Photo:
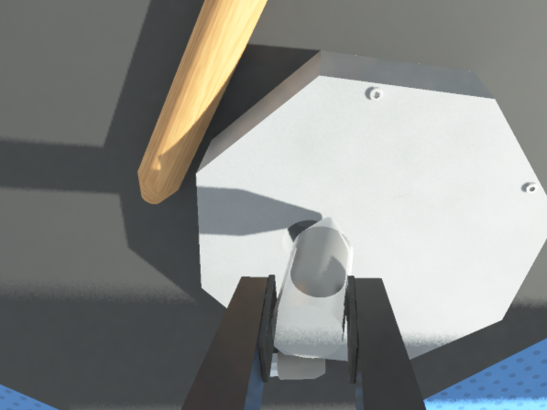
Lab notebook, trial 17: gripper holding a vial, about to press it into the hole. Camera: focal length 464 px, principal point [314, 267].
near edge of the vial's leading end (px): [328, 217]
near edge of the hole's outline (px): [310, 220]
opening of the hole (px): [310, 243]
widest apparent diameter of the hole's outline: 55 px
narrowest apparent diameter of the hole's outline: 44 px

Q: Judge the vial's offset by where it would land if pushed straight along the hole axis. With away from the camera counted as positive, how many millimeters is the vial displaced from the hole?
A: -11.5 mm

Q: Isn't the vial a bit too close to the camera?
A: Yes

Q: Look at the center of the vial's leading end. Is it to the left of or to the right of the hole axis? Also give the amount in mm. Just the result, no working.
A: right, 6.4 mm

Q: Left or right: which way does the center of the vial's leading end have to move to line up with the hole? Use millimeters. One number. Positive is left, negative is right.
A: 6.4
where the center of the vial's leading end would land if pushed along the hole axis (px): [328, 218]

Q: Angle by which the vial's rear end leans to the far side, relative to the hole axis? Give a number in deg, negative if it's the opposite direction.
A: -2

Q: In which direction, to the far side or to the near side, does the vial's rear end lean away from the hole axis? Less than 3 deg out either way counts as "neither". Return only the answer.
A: neither
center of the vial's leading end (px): [328, 222]

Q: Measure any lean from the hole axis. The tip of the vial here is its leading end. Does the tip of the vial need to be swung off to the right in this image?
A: No.

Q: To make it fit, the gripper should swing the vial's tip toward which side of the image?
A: Left
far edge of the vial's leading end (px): [328, 228]
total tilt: 6 deg
